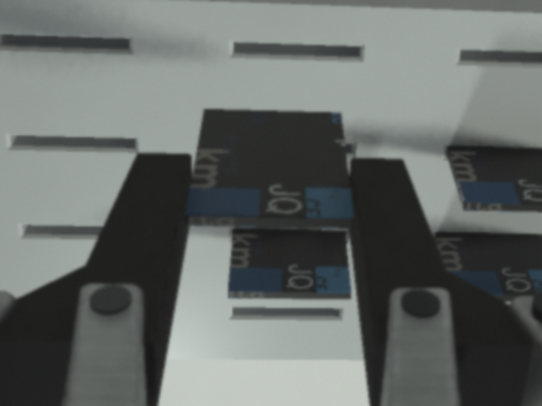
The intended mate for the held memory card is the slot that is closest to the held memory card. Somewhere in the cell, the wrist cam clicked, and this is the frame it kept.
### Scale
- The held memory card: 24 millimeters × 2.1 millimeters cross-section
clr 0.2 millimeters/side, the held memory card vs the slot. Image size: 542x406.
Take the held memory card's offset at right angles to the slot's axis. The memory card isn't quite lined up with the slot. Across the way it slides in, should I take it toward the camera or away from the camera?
toward

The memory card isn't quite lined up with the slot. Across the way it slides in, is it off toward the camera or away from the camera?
away

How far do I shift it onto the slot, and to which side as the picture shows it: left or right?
4.4 mm to the right

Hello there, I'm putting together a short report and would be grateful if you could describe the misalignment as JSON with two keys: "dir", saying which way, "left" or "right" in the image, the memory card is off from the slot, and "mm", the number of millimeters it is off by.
{"dir": "left", "mm": 4.4}

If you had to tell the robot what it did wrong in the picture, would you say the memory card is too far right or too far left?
I'd say it's too far left.
